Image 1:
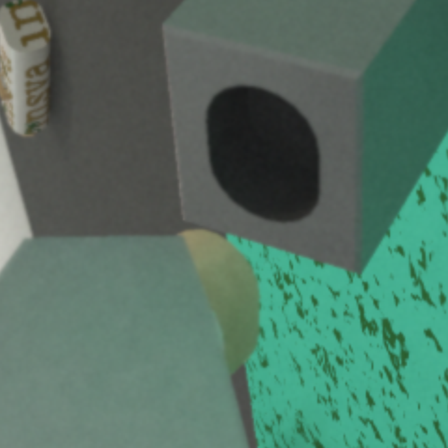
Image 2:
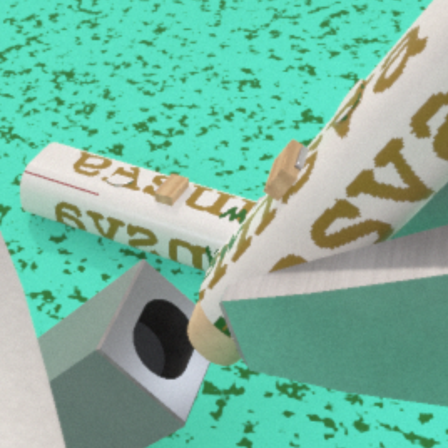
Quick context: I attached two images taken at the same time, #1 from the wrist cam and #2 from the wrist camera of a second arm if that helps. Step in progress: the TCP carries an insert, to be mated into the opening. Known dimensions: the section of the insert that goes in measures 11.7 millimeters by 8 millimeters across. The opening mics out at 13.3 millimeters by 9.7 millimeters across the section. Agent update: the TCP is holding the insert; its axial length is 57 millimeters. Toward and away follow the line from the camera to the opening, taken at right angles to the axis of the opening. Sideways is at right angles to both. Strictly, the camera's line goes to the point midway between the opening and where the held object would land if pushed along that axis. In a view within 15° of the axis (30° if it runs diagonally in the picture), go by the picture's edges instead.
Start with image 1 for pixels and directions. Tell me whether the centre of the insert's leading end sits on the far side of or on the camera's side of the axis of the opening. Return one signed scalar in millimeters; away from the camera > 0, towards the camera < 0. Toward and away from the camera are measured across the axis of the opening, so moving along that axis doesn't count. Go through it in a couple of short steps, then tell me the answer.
Image 1: tip at [217, 293], opening at [262, 156]
Image 2: tip at [216, 332], opening at [164, 338]
Let g be the gap along the axis, d the offset away from image 1's camera, and s the offset to the right in image 1
s ≈ 3.3 mm
In image 1 it looks 10.1 mm out along the axis: 0.73 g + 0.68 d - 0.01 s = 10.1
In image 2 it looks 6.0 mm out along the axis: 0.74 g - 0.67 d - 0.07 s = 6.0
Solving: g = 11.1 mm, d = 3.0 mm
Final answer: 3.0
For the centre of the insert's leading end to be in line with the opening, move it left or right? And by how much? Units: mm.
3.3 mm left
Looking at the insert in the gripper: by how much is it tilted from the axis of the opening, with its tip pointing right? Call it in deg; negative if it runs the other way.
12
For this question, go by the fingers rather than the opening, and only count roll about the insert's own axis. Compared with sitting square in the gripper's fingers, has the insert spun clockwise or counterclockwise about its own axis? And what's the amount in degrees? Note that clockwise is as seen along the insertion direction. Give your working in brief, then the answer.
Across its tip, its midline runs from [177, 273] to [259, 314]
Square in the fingers, that would run from [177, 273] to [259, 314]
So it's rolled about 0°
Final answer: 0°
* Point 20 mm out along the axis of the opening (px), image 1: [133, 329]
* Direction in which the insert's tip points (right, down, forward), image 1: [0.63, -0.47, 0.62]
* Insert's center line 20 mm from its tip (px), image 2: [306, 236]
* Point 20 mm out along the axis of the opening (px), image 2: [261, 275]
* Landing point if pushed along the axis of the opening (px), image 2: [163, 365]
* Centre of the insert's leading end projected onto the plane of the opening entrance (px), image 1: [282, 201]
